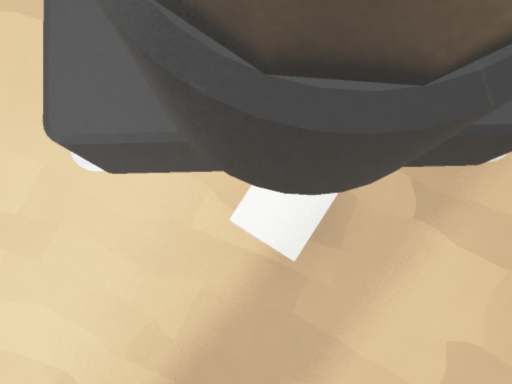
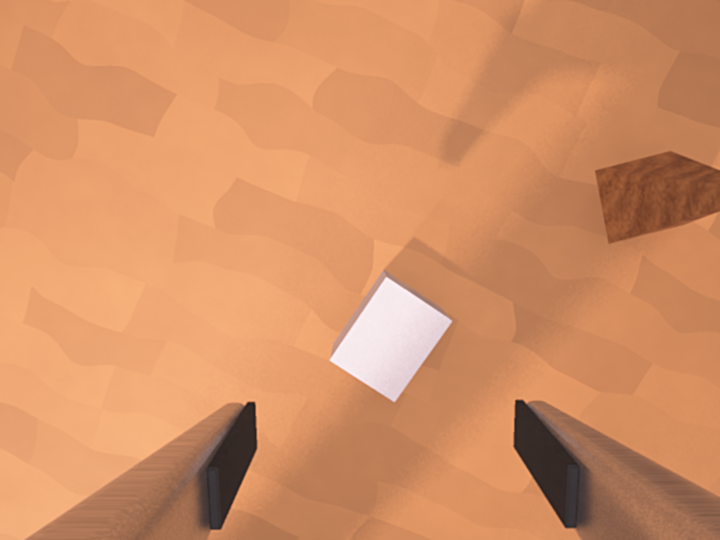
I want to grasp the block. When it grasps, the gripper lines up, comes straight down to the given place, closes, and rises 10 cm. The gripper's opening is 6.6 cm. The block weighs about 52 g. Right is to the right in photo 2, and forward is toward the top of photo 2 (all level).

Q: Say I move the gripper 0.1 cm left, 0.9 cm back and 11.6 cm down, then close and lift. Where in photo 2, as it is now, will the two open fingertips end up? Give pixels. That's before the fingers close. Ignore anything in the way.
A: (309, 335) and (436, 334)

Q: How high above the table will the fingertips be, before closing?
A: 1.8 cm

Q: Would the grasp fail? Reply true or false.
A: true

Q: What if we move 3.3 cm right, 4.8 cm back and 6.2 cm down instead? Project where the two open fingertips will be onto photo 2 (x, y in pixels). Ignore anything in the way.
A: (377, 464) and (538, 463)

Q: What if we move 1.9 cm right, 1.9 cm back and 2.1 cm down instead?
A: (334, 451) and (548, 450)

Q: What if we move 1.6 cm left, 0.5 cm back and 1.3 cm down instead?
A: (214, 418) and (442, 417)

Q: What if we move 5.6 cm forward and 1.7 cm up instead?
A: (229, 203) and (553, 199)
